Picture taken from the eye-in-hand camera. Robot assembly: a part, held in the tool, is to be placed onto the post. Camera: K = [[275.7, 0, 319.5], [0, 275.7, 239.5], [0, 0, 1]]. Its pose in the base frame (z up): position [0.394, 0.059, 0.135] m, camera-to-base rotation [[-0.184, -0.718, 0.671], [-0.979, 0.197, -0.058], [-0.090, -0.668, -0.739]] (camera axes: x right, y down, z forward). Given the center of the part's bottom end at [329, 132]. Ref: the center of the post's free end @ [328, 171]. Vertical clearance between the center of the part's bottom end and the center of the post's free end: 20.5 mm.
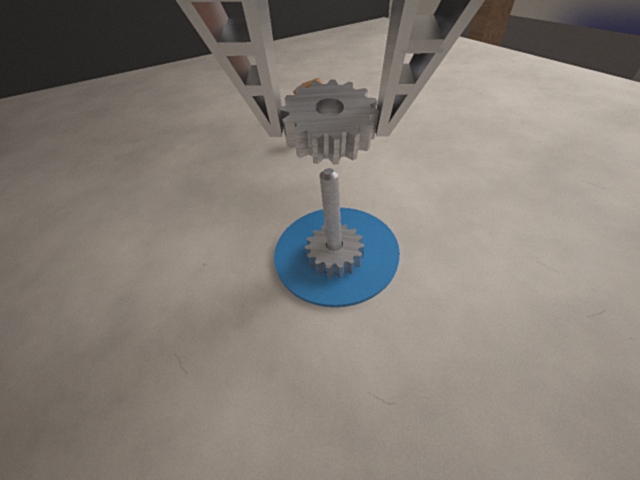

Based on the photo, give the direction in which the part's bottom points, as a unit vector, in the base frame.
[0.20, 0.03, -0.98]
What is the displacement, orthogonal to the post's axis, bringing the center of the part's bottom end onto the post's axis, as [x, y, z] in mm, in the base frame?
[5.1, 0.6, 0.0]
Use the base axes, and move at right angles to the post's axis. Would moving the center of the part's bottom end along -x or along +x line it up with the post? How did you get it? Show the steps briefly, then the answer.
Move right ≈ -1.5 mm, along [-0.17, -0.99, 0.00]
Move farther from the camera ≈ 4.9 mm, along [0.99, -0.17, 0.00]
x: -1.5 × -0.17 + 4.9 × 0.99 = 5.1 mm
Answer: +x
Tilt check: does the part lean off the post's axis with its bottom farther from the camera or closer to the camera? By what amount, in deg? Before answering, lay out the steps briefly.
Bottom at [329, 132]
10 mm back along its center line: [329, 108]
If it were straight, that would be at [327, 105]
The difference has a component of 2.3 px closer to the camera
At about 1.18 px/mm, that's 2.3 / 1.18 = 1.9 mm
Its rear end leans asin(1.9 / 10) = 11° that way, so its bottom points farther from the camera
Answer: Farther, 11°
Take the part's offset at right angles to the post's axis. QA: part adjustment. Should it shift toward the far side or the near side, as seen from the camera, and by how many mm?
Far side, 4.9 mm
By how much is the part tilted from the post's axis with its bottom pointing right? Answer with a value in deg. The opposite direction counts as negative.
-4
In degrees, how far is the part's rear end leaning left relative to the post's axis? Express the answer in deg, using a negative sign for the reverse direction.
-4
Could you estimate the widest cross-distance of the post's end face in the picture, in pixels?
11 px
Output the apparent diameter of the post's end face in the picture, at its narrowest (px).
6 px
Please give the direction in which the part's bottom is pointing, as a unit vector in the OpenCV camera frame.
[0.02, 0.51, 0.86]
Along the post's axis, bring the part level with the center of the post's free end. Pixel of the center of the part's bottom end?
[332, 177]
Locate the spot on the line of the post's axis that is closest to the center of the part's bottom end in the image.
[325, 127]
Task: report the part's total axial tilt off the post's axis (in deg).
12°
